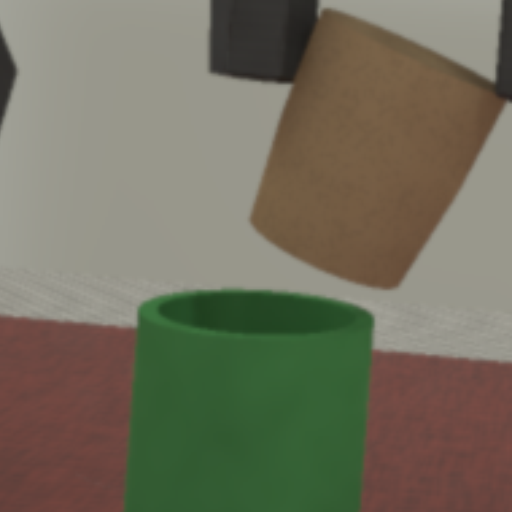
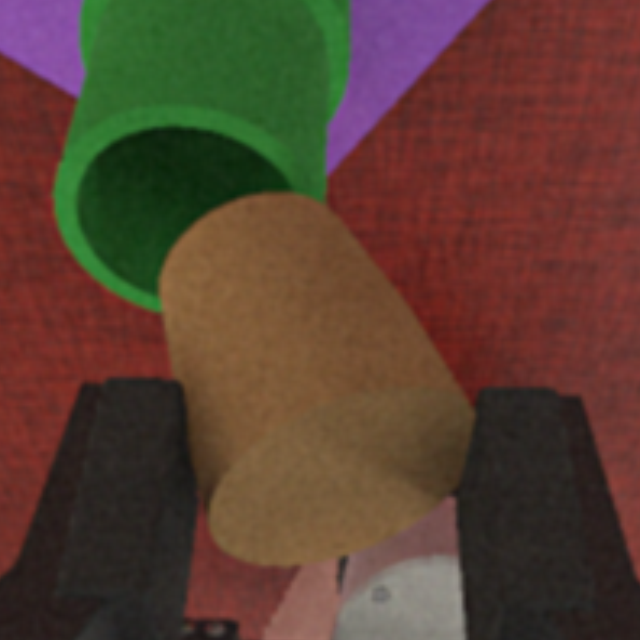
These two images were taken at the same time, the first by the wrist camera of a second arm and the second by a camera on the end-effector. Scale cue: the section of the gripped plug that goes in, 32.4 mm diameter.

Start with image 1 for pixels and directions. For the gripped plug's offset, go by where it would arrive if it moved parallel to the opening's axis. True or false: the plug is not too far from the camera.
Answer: True
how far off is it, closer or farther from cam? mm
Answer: closer, 1.4 mm
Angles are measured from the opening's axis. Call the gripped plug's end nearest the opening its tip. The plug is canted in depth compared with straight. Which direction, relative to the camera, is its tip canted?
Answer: Away from the camera
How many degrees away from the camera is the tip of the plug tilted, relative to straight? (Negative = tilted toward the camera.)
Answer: 5°
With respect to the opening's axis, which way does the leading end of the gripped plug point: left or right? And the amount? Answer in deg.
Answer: 20° left
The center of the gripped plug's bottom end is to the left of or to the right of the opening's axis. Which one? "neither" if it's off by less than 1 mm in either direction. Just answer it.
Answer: Right
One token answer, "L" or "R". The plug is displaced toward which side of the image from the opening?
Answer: R
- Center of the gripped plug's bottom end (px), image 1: (325,250)
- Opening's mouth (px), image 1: (257,312)
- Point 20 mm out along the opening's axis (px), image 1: (266,193)
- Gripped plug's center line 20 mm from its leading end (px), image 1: (375,142)
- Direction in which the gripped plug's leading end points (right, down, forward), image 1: [-0.42, 0.90, 0.06]
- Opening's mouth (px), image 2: (190,224)
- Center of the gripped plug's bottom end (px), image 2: (256,275)
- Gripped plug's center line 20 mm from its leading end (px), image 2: (303,381)
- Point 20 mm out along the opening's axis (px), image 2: (175,324)
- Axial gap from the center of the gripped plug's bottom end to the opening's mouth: 11.3 mm
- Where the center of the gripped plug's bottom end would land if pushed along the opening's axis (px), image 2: (261,220)
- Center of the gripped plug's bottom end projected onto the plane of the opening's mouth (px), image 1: (320,317)
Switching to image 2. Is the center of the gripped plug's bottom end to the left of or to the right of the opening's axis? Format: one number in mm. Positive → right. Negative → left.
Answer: 10.2
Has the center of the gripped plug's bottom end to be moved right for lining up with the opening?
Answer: No
